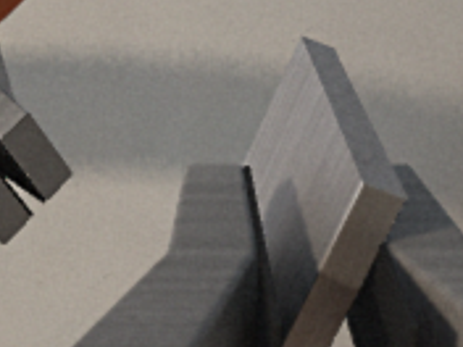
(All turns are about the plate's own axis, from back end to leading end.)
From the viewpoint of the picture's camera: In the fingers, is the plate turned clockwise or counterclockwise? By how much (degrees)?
21° clockwise
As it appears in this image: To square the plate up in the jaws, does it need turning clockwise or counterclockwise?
Counterclockwise
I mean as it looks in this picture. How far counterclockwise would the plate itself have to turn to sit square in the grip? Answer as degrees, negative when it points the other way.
21
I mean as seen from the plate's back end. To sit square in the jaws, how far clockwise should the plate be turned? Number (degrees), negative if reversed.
-21
